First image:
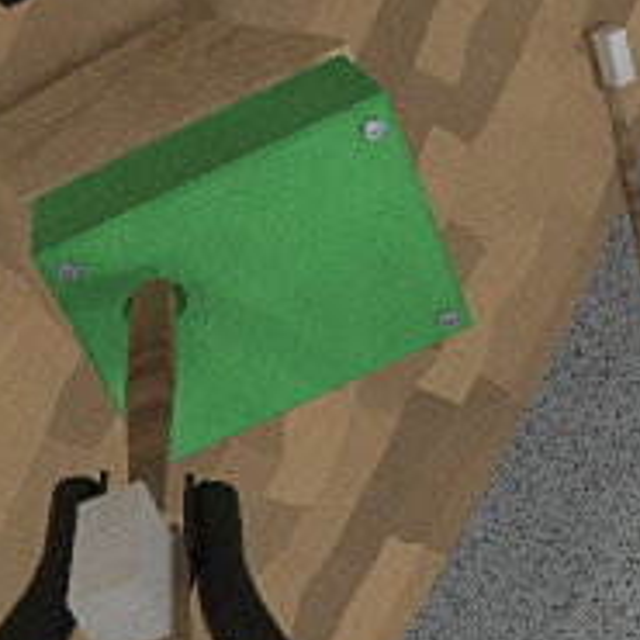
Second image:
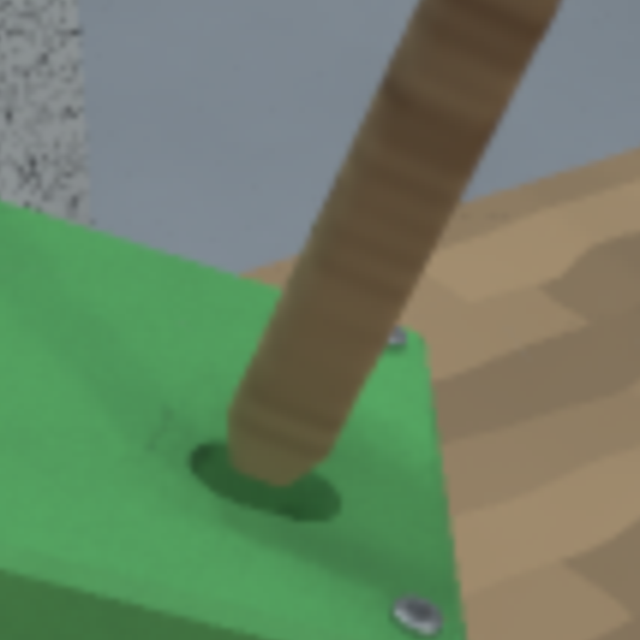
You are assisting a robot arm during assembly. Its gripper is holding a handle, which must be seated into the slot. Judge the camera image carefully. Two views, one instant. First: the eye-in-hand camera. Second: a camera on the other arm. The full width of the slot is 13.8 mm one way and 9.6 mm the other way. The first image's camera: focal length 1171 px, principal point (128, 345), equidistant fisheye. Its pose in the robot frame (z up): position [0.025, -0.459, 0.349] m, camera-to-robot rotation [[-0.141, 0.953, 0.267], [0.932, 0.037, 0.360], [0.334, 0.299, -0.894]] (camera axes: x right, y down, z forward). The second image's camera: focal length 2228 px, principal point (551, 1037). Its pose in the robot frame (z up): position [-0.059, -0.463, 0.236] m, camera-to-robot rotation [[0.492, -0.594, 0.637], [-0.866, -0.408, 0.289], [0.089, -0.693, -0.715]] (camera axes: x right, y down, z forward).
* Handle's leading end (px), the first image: (153, 285)
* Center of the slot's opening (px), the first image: (155, 306)
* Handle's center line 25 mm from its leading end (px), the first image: (151, 338)
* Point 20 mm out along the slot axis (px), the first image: (164, 348)
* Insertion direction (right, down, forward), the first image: [-0.07, -0.44, 0.89]
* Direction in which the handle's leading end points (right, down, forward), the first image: [0.03, -0.44, 0.90]
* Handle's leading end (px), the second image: (260, 469)
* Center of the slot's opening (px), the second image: (266, 482)
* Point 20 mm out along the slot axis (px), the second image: (339, 279)
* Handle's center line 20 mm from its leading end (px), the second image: (357, 270)
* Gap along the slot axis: 5 mm
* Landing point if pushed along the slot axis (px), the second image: (243, 517)
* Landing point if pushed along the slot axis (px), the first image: (151, 276)
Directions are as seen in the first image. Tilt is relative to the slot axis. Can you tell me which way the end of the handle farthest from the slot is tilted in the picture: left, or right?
Left
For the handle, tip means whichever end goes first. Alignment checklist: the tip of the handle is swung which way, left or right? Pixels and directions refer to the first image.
right
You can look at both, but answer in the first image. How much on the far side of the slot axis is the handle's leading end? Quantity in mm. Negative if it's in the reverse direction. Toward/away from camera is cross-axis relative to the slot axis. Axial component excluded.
-7
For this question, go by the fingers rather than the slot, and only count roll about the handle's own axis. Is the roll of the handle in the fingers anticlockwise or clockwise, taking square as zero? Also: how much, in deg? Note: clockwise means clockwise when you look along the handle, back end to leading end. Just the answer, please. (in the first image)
26° anticlockwise
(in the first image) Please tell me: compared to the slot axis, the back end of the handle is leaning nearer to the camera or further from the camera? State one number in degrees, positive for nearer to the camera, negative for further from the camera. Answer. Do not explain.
2
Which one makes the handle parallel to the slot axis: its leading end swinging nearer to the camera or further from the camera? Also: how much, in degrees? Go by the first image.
2° nearer
